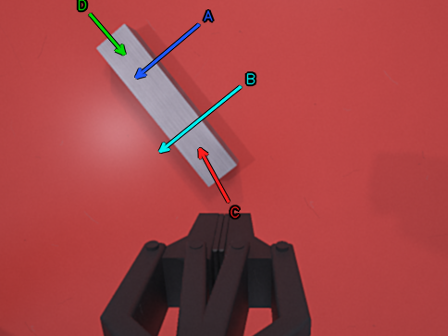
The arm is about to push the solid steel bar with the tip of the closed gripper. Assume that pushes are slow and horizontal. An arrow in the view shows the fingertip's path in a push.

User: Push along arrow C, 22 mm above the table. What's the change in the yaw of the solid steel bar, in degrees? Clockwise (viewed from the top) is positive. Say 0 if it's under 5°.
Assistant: 0
